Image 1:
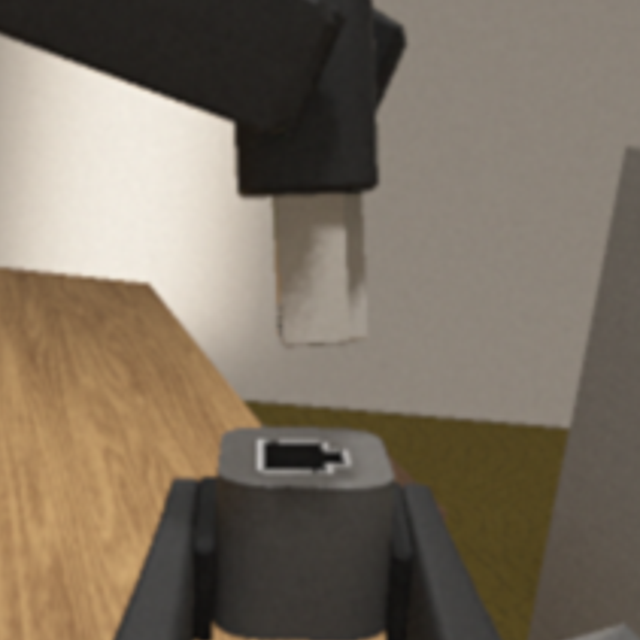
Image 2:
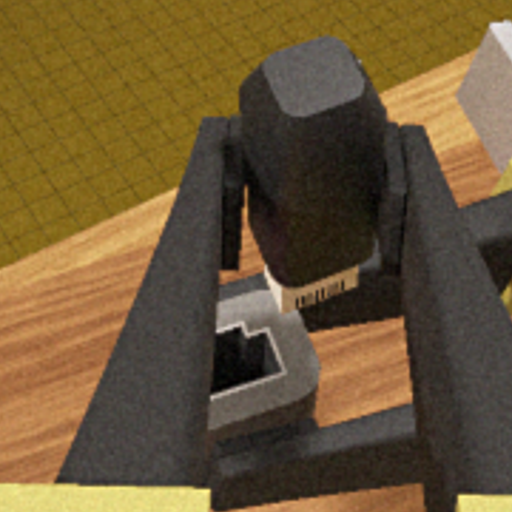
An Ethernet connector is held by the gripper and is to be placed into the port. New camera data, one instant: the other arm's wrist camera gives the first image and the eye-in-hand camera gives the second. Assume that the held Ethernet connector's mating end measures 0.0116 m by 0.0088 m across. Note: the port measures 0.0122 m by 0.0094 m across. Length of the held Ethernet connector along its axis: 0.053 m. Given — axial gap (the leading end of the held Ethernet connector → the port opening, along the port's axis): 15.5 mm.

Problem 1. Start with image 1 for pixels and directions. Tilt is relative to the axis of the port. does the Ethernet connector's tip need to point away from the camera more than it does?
yes
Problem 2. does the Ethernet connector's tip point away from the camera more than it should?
no
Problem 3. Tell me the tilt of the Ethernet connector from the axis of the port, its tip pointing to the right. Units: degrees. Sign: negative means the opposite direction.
5
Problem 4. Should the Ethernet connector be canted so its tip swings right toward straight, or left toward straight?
Left
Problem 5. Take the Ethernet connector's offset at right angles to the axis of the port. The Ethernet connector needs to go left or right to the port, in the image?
Left
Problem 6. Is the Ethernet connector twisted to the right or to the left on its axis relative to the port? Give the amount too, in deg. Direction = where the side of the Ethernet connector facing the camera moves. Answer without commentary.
2° right
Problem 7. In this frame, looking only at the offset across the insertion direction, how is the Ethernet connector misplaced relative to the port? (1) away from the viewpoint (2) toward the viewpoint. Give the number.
2
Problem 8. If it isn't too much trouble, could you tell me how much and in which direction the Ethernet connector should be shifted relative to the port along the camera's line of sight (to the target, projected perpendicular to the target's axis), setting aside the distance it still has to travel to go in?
11 mm away from the camera
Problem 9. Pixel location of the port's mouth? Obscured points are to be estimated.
(293, 456)
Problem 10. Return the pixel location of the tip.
(312, 340)
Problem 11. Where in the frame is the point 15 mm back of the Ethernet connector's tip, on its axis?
(306, 194)
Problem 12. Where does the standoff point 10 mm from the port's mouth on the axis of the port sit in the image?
(296, 370)
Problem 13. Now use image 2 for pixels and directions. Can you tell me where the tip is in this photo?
(310, 281)
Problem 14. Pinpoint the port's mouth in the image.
(236, 363)
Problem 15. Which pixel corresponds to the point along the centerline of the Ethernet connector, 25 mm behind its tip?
(311, 197)
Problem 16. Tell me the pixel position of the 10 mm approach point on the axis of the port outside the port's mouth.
(237, 330)
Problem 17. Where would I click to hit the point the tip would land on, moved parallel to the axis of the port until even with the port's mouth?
(304, 334)
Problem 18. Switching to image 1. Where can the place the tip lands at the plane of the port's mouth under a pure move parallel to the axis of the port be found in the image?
(306, 484)
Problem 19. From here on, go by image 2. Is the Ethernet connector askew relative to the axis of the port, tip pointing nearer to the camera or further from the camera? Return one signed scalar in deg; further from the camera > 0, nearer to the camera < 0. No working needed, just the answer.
6
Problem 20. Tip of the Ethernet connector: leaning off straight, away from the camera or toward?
Away
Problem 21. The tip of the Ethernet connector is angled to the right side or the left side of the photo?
It is angled to the right side.
